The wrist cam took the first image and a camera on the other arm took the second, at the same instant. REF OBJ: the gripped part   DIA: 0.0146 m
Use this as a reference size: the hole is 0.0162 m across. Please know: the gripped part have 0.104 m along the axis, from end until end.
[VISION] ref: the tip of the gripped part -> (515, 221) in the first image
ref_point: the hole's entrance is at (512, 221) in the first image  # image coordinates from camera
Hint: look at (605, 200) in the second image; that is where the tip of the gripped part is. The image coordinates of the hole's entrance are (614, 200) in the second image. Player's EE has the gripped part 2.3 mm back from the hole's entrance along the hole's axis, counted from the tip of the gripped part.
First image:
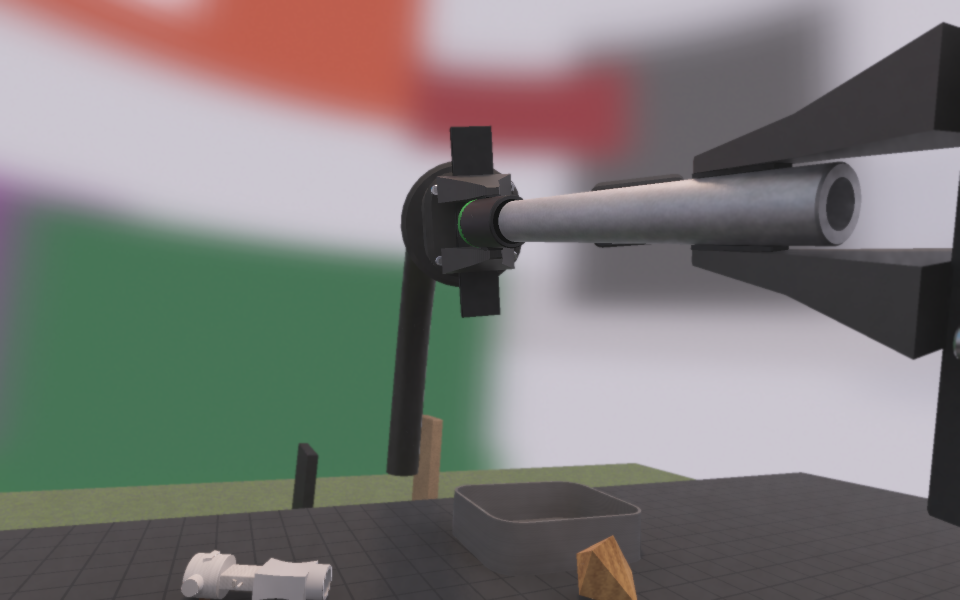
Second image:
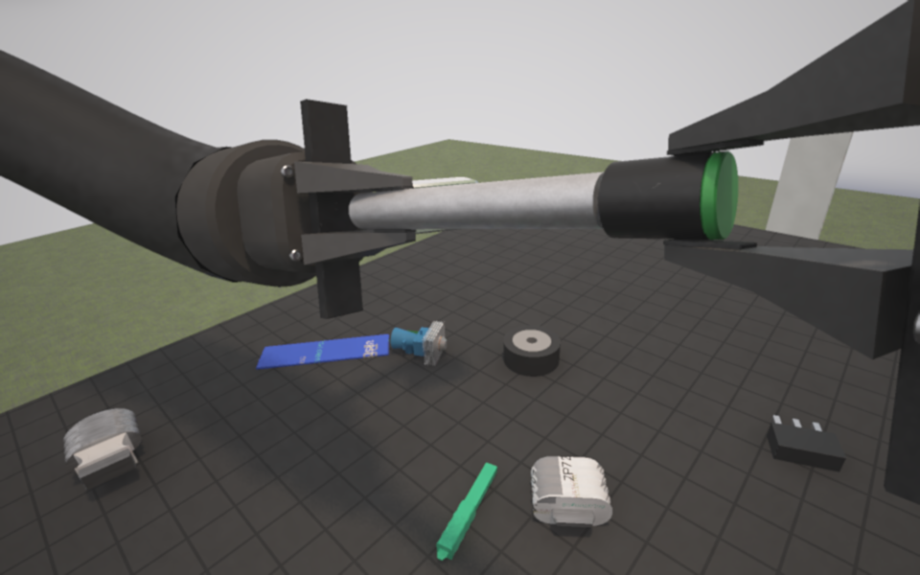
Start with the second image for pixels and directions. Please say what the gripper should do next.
It's lined up and straight, so push it straight in.
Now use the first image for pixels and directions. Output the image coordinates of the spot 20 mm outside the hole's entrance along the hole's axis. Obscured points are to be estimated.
(545, 219)
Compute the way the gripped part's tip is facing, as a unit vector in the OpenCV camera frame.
[-0.48, -0.11, 0.87]
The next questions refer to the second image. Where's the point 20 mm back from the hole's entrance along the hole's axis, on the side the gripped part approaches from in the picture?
(546, 203)
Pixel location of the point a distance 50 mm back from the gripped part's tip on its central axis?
(462, 207)
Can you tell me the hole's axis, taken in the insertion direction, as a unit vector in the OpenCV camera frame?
[0.74, 0.09, -0.67]
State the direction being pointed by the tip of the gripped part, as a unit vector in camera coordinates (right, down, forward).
[0.74, 0.08, -0.67]
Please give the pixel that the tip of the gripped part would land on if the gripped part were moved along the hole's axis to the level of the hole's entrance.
(614, 200)
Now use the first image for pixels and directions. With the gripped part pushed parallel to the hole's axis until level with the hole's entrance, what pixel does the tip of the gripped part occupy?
(512, 221)
